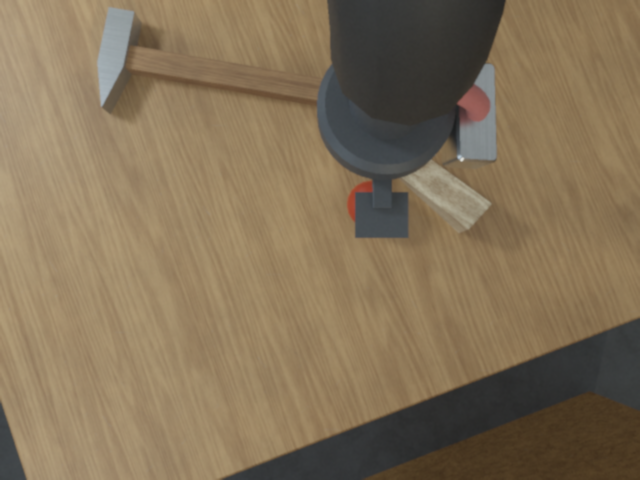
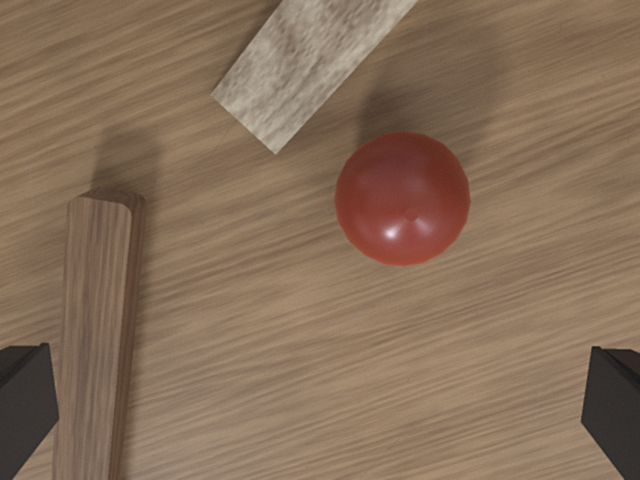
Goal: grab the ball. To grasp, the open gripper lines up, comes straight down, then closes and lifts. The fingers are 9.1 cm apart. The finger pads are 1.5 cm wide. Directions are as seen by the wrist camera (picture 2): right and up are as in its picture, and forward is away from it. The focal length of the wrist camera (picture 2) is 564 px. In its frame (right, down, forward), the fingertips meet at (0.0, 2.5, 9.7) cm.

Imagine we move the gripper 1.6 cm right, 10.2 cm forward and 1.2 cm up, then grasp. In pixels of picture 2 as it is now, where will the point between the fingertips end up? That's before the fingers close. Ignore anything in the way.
(365, 275)

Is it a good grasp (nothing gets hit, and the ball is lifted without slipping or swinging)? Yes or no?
No
